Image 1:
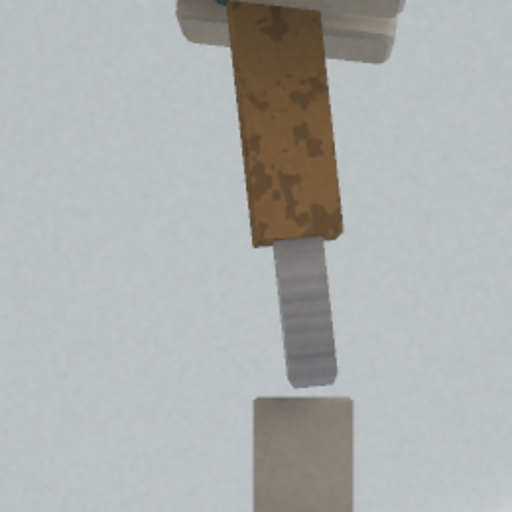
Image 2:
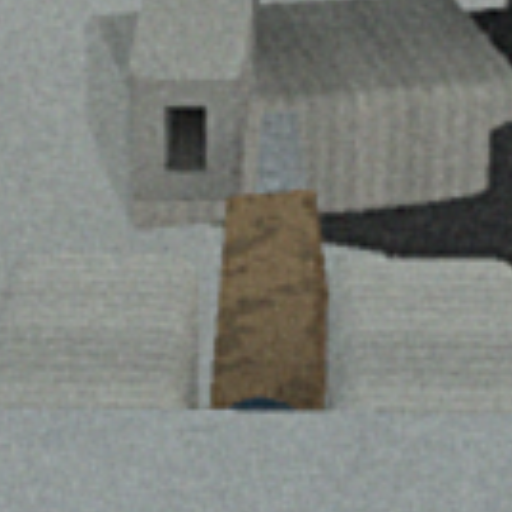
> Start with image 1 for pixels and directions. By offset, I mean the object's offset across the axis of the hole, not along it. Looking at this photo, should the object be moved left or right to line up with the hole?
It should be moved left.
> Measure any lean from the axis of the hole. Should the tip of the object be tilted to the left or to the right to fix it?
The tip should be tilted to the left.
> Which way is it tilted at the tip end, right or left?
right
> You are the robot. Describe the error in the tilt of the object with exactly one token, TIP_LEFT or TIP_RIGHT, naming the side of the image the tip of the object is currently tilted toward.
TIP_RIGHT
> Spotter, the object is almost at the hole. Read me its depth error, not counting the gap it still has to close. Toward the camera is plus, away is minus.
+6 mm
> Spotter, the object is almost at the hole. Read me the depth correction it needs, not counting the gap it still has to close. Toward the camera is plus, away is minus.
-6 mm
